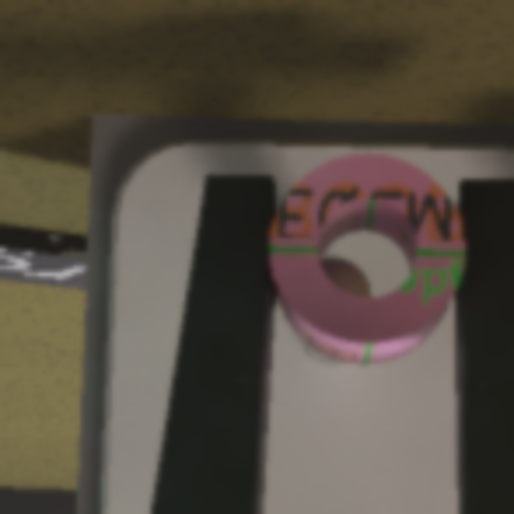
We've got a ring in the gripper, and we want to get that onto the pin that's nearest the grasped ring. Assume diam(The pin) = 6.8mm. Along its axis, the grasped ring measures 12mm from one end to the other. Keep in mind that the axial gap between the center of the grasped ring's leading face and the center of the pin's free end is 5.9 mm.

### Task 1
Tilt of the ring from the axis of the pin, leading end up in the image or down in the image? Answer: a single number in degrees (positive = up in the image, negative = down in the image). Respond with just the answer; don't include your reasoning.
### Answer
0

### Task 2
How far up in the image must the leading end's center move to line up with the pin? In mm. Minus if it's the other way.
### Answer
-0.5

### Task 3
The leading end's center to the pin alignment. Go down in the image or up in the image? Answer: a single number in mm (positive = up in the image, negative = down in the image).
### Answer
-0.5

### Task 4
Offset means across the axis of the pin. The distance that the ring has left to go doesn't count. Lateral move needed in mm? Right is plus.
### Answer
-2.6 mm

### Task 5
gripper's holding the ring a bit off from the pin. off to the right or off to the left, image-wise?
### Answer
to the right

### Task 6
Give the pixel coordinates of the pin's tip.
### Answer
(332, 295)

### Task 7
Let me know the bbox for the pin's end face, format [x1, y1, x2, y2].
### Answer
[294, 257, 371, 333]

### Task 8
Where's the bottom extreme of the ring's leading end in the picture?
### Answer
(364, 365)

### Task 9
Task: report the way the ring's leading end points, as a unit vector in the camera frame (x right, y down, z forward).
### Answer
[-0.01, 0.14, 0.99]

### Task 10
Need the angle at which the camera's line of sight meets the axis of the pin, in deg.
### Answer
10°

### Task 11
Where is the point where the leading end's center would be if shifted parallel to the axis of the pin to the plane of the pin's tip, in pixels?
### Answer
(362, 289)

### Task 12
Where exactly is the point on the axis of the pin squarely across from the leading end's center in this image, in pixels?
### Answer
(333, 282)

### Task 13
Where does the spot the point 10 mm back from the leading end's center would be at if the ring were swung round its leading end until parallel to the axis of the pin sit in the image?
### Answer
(366, 253)
